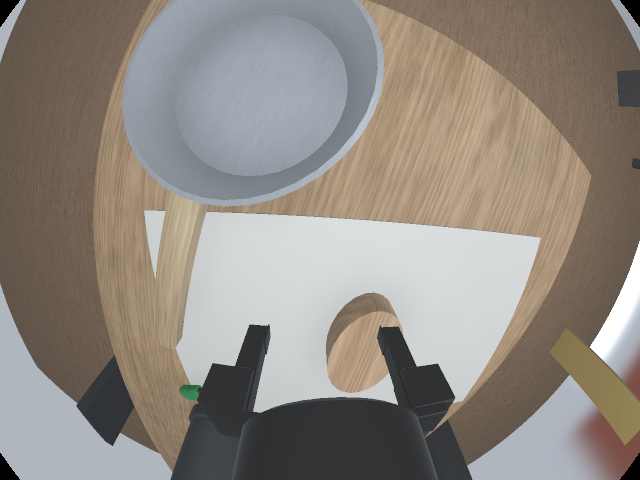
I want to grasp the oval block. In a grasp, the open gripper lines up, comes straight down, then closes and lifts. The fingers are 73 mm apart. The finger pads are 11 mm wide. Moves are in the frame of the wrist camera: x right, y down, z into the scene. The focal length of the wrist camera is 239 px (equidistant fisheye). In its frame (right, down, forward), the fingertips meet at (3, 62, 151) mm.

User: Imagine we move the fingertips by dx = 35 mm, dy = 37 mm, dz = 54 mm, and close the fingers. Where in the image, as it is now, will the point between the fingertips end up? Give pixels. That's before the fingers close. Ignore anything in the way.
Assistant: (361, 346)

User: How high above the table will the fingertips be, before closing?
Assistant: 11 mm

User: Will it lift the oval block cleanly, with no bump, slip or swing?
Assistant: Yes.

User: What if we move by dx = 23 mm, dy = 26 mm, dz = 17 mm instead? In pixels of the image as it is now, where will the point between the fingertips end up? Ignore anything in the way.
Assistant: (353, 354)

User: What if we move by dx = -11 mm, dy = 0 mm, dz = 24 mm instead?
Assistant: (309, 321)

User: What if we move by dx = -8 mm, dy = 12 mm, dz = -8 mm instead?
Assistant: (311, 353)

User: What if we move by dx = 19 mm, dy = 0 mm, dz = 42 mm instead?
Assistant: (347, 313)

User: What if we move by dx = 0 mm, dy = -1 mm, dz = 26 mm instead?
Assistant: (324, 319)

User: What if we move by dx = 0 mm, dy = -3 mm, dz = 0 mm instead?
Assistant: (324, 328)

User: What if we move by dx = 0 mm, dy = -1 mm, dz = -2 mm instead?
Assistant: (324, 332)

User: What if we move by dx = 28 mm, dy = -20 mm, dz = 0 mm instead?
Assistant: (367, 303)
